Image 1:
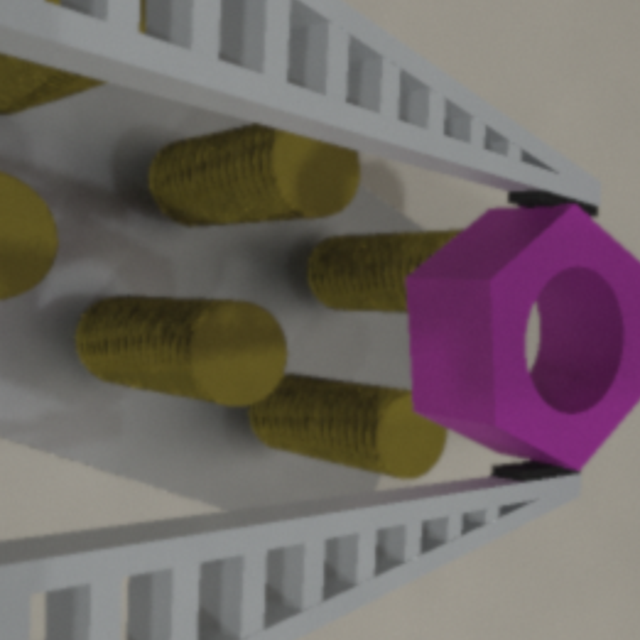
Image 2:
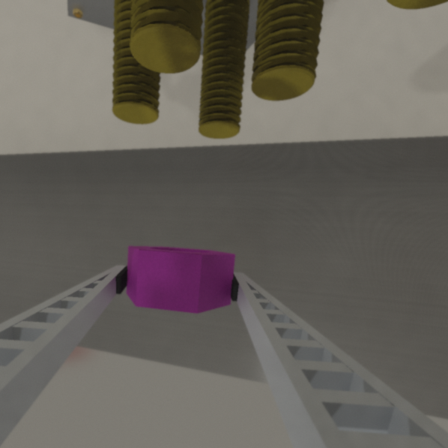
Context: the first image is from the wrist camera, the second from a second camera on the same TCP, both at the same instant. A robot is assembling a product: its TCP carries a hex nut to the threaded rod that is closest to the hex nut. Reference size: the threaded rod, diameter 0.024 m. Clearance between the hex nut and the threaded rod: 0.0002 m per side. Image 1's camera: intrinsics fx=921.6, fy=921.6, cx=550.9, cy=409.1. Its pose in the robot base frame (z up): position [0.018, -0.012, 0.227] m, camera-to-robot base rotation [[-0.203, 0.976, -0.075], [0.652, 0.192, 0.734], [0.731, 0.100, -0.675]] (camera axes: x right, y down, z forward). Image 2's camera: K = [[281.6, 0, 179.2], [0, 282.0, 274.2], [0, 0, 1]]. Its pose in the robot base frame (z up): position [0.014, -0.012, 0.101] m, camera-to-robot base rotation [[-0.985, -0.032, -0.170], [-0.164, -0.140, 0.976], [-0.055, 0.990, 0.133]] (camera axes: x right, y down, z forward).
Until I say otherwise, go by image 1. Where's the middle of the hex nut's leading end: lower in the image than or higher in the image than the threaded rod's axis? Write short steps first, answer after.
Leading end at (492, 334), threaded rod at (242, 353)
Gap along the axis ≈ 64.3 mm
Pushed straight on, it lands at (298, 321)
Its miss has a component of 37.4 px toward the top of the picture
Scale that way ≈ 4.5 px/mm
Offset = 37.4 / 4.5 = 8.3 mm
=> higher
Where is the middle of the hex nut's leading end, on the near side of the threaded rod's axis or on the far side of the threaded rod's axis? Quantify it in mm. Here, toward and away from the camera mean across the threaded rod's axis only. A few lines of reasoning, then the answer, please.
Image 1: leading end at (492, 334), threaded rod at (242, 353)
Image 2: leading end at (180, 249), threaded rod at (165, 54)
Let g be the gap along the axis, d the offset away from image 1's camera, and s the offset downward in image 1
s ≈ -8.3 mm
In image 1 it looks 42.2 mm out along the axis: 0.48 g + 0.88 d + 0.04 s = 42.2
In image 2 it looks 61.9 mm out along the axis: 0.87 g + 0.5 d + 0.04 s = 61.9
Solving: g = 63.7 mm, d = 13.6 mm
=> far side, 13.6 mm
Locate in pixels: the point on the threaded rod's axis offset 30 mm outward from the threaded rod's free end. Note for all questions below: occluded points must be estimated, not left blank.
(319, 363)
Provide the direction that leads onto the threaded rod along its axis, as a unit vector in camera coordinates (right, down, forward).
[-0.73, -0.10, 0.68]
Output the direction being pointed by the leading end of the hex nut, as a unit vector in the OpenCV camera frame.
[-0.73, -0.11, 0.67]
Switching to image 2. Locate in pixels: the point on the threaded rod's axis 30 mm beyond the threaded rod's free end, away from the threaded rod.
(161, 150)
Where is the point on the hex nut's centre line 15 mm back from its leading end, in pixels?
(177, 286)
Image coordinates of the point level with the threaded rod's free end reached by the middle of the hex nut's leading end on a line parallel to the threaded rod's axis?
(189, 78)
